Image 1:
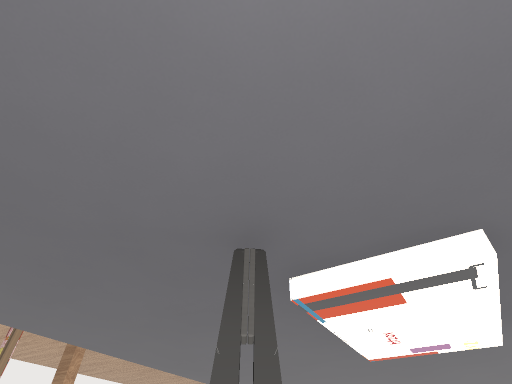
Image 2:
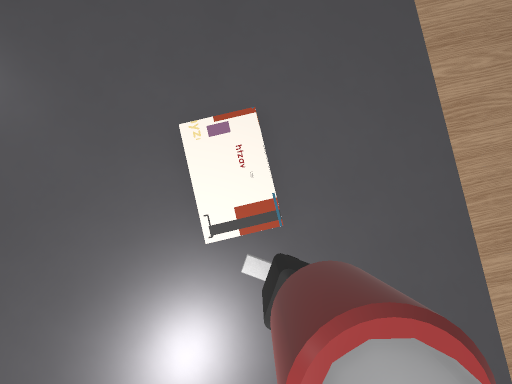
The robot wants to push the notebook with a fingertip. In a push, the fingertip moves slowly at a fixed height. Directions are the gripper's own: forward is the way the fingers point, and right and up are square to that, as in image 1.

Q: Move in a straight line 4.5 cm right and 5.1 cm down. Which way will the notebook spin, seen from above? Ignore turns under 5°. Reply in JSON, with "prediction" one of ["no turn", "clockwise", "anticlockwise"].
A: {"prediction": "anticlockwise"}
